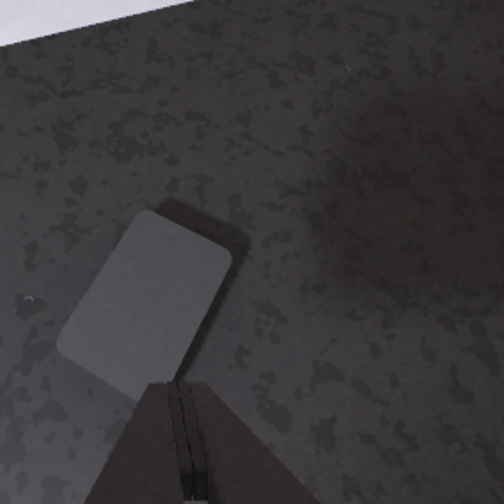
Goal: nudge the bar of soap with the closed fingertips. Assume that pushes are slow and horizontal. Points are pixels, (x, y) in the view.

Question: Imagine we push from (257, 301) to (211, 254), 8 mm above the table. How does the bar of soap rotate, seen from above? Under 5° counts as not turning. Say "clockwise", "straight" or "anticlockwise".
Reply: anticlockwise
